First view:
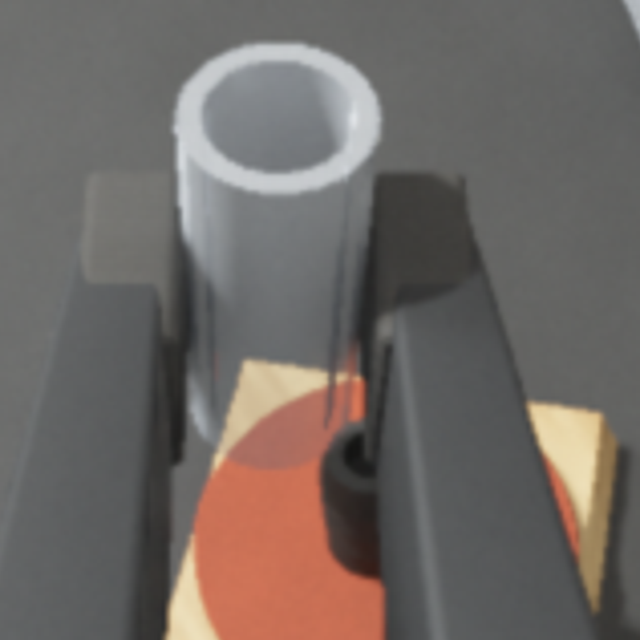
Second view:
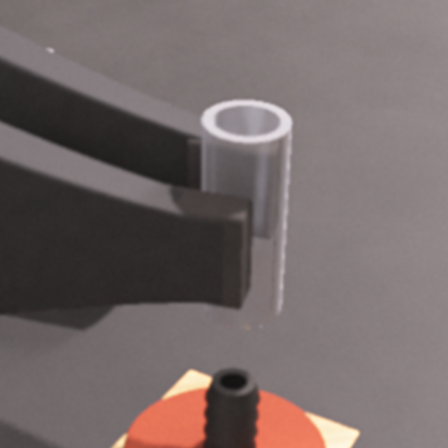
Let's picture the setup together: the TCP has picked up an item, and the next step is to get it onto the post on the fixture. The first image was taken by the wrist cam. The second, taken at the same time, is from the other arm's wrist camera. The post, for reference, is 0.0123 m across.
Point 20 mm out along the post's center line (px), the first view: (362,350)
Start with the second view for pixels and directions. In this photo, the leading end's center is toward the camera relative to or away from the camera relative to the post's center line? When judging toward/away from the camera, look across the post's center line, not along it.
Away
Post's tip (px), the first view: (370,454)
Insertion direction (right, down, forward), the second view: [-0.09, 0.83, 0.55]
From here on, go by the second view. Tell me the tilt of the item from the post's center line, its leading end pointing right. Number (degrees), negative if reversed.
2
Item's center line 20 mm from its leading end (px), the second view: (244,227)
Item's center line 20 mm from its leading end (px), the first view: (274,286)
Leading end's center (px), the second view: (242,305)
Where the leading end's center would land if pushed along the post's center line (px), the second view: (239,355)
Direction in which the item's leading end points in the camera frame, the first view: [0.00, 0.62, 0.79]
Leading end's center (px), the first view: (272,402)
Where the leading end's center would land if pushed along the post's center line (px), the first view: (283,467)
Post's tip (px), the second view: (233,381)
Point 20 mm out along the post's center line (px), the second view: (238,302)
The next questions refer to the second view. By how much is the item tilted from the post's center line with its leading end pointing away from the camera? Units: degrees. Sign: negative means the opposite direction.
6
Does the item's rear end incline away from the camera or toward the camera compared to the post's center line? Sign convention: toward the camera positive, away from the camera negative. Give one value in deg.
6
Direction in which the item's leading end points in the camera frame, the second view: [-0.07, 0.77, 0.63]
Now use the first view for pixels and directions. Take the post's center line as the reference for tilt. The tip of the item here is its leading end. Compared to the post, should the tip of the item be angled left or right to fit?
Right.
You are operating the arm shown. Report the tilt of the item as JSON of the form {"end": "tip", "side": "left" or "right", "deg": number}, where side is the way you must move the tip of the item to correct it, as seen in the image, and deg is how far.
{"end": "tip", "side": "right", "deg": 6}
